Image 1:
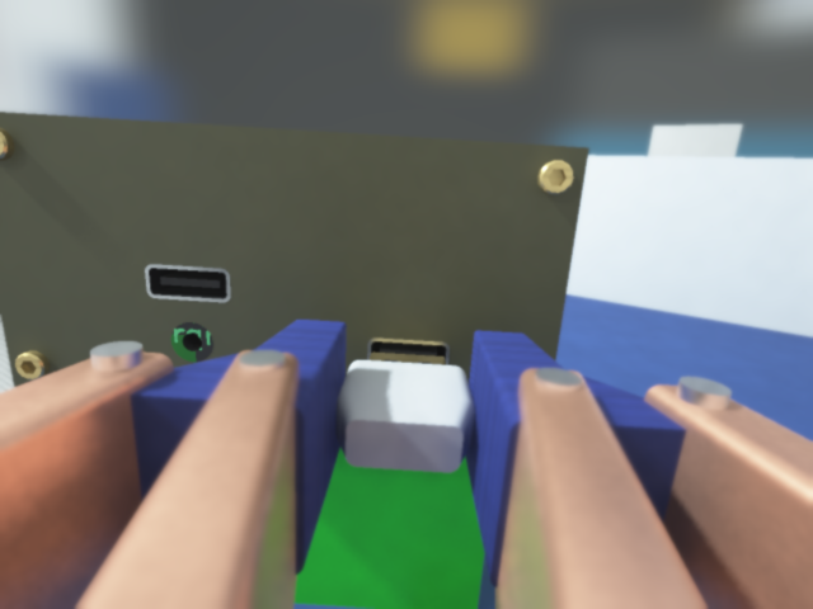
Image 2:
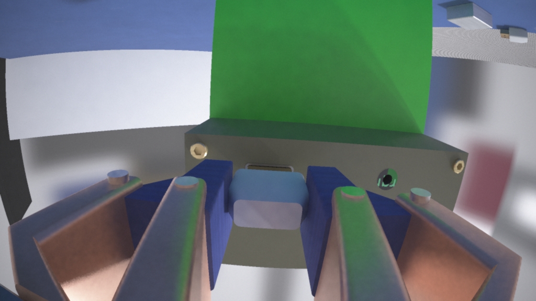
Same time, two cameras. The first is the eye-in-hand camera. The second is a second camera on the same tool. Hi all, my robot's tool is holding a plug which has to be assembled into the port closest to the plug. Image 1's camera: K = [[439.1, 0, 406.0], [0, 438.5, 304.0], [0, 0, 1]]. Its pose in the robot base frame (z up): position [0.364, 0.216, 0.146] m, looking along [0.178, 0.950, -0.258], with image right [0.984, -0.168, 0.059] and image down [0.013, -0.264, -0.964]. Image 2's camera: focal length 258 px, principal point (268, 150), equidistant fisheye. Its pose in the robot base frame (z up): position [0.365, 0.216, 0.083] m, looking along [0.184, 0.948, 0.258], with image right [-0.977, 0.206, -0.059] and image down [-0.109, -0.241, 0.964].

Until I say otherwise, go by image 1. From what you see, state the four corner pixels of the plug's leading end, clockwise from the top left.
(370, 351), (445, 356), (443, 379), (369, 375)
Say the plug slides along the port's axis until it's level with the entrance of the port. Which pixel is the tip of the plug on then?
(407, 360)
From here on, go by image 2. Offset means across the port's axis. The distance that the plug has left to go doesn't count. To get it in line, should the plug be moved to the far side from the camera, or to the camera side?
To the far side from the camera, 1.0 mm.
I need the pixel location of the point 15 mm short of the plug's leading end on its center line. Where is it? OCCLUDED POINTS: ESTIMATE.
(268, 192)
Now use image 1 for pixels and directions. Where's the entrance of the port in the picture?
(408, 355)
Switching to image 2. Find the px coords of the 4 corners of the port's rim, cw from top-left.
(247, 164), (291, 167), (290, 182), (246, 179)
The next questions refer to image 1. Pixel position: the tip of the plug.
(407, 365)
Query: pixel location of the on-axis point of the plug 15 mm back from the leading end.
(405, 401)
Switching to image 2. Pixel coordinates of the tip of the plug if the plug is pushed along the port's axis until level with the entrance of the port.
(269, 171)
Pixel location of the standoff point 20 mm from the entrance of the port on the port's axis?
(267, 199)
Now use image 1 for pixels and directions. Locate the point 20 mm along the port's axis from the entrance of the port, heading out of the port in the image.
(406, 402)
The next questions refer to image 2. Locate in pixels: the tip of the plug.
(269, 174)
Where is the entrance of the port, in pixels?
(269, 173)
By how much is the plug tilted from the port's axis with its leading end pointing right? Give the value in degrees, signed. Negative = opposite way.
0
